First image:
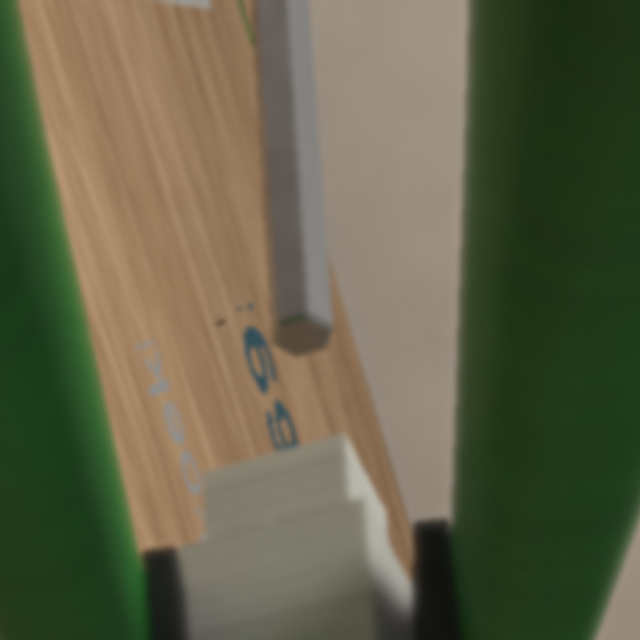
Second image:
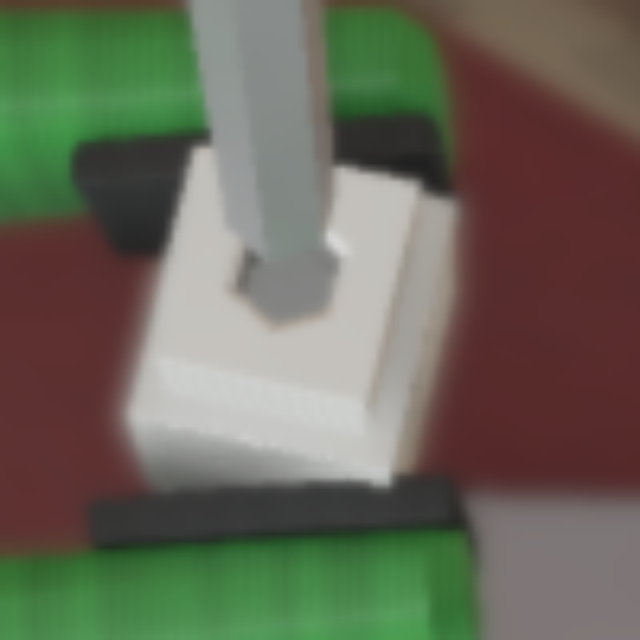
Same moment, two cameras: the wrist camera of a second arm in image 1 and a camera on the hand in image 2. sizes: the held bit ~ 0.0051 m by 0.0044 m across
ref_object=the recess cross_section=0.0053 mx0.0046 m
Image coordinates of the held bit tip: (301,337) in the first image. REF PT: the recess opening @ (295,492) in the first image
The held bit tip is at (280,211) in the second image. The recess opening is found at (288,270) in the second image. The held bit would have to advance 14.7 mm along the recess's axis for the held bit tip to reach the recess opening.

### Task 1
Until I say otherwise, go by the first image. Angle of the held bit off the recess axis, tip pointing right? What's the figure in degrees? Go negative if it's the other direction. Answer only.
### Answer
0
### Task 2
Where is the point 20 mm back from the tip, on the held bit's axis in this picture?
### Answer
(289,145)
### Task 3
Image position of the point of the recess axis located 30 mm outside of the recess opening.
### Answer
(276,190)
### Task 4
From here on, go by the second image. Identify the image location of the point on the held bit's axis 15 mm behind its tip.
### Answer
(269,113)
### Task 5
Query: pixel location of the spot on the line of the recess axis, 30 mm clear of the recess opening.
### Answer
(266,82)
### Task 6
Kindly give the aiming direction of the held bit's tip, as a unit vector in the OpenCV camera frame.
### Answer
[0.10, 0.24, 0.96]
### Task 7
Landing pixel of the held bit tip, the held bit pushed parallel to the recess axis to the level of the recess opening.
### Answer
(290,295)
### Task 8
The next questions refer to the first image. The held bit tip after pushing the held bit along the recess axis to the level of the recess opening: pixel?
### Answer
(312,491)
